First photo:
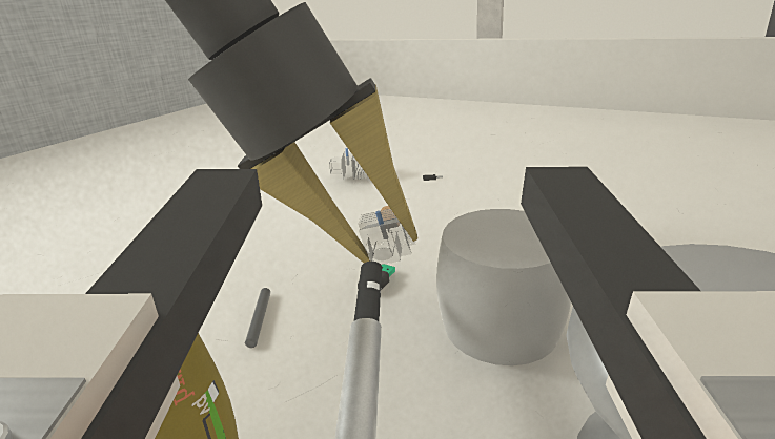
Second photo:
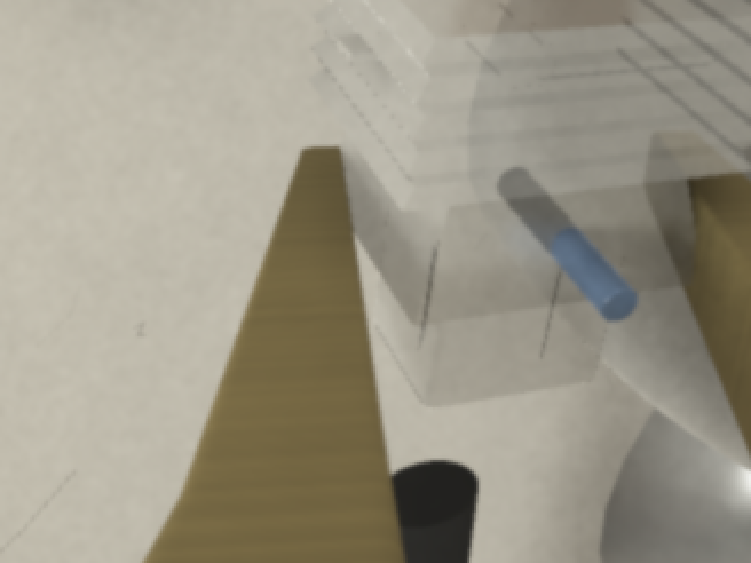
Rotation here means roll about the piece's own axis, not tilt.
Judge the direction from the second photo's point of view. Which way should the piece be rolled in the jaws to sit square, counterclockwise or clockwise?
Clockwise
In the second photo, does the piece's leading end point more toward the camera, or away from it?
Away
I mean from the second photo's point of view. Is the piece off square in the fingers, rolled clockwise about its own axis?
No
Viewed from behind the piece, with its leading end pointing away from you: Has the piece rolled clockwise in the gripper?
No
